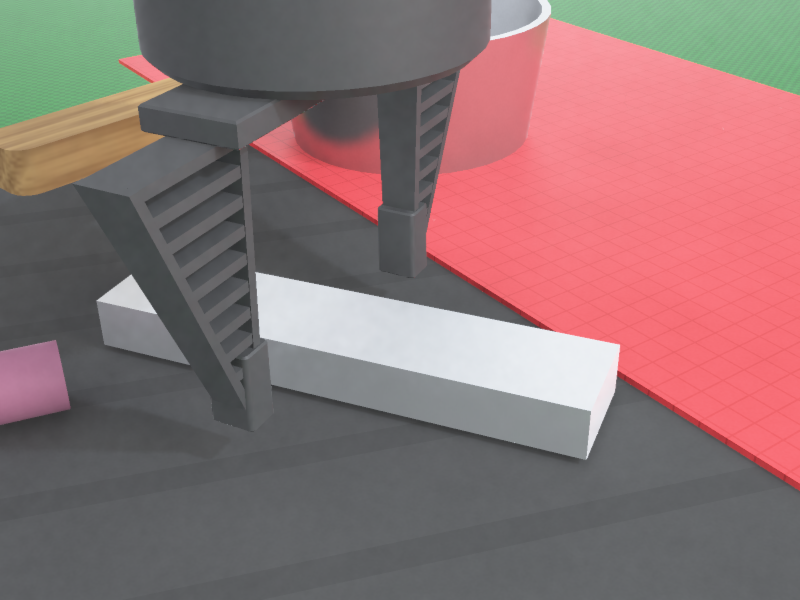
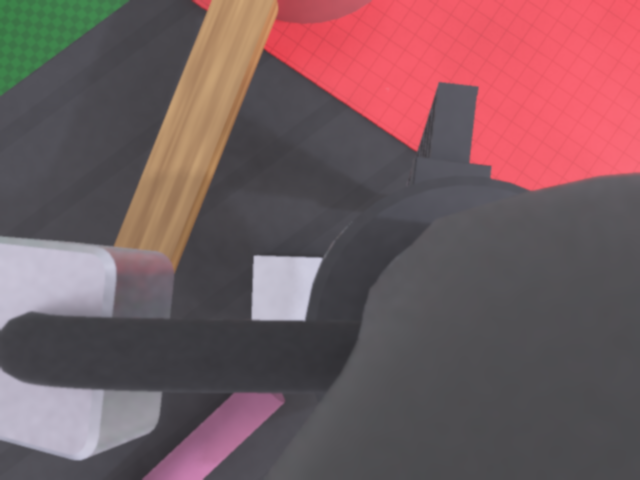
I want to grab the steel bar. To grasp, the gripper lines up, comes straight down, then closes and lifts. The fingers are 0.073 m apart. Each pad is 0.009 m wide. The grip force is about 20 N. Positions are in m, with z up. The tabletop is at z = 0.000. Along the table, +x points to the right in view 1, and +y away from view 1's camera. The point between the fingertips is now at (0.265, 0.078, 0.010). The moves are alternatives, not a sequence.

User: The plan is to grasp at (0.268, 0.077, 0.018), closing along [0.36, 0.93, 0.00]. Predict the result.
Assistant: The fingers miss it, and close on air.

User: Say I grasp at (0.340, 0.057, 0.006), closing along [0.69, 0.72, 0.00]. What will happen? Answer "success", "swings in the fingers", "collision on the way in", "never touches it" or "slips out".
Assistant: slips out

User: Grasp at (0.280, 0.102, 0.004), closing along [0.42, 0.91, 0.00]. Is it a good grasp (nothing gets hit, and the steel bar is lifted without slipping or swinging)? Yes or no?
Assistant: No

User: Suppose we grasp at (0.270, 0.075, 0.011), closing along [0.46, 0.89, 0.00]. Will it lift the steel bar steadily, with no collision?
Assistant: Yes.

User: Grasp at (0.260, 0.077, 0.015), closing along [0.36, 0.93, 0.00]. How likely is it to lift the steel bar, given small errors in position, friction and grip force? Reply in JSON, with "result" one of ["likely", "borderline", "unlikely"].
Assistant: {"result": "borderline"}

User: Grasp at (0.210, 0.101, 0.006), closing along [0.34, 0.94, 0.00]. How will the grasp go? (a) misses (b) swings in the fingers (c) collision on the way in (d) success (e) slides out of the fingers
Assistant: c
